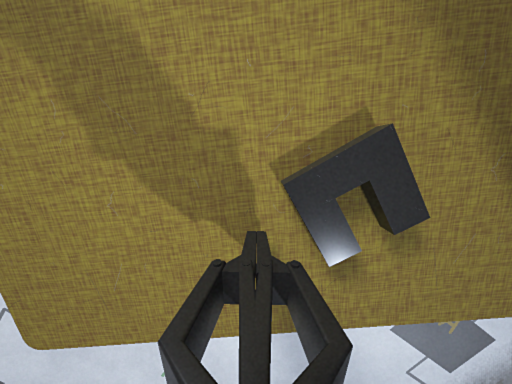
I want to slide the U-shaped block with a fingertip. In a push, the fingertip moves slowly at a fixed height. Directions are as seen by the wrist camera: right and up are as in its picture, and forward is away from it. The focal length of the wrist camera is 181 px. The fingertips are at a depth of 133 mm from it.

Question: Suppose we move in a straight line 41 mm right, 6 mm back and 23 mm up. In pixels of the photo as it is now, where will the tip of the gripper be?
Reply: (315, 213)

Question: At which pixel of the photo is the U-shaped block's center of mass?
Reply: (350, 194)

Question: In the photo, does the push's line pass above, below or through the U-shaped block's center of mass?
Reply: Through it

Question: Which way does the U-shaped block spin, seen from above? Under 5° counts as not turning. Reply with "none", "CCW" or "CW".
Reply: none
